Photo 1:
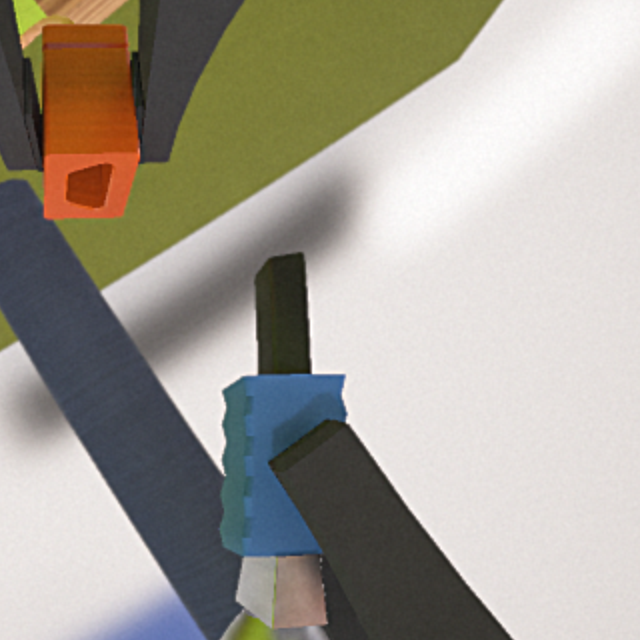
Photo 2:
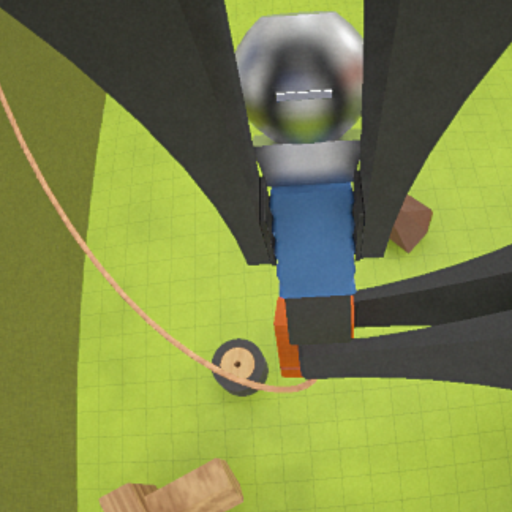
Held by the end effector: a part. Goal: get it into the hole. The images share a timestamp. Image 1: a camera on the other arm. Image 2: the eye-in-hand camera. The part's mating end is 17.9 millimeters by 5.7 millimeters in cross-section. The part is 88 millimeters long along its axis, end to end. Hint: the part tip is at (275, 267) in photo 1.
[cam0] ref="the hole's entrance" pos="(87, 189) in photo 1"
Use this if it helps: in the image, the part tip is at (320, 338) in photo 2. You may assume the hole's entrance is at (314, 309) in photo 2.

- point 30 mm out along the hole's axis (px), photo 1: (96, 349)
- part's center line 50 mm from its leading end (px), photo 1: (279, 555)
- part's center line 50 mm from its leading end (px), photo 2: (310, 175)
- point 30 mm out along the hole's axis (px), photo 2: (309, 240)
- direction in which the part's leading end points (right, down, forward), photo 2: [0.08, 0.77, 0.63]
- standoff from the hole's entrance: 18 mm
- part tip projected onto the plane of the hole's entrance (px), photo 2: (322, 378)
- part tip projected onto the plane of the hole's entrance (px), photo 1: (262, 178)
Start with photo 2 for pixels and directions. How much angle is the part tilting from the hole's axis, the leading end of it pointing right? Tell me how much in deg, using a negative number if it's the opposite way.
0
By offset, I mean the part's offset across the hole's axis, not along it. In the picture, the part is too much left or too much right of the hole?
Too much right
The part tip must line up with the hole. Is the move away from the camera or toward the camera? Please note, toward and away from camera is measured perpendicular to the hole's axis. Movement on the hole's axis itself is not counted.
away
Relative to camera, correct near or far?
Far
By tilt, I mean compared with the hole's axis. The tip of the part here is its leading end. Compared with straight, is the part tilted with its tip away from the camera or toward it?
It's tilted with its tip toward the camera.
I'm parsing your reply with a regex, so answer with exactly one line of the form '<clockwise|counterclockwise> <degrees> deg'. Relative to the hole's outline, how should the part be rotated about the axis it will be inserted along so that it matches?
clockwise 4 deg
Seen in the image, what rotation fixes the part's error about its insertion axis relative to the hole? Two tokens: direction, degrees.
clockwise 4
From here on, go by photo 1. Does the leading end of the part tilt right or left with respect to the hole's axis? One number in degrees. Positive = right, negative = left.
+5
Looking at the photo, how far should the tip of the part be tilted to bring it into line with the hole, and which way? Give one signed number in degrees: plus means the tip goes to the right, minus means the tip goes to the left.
-5°
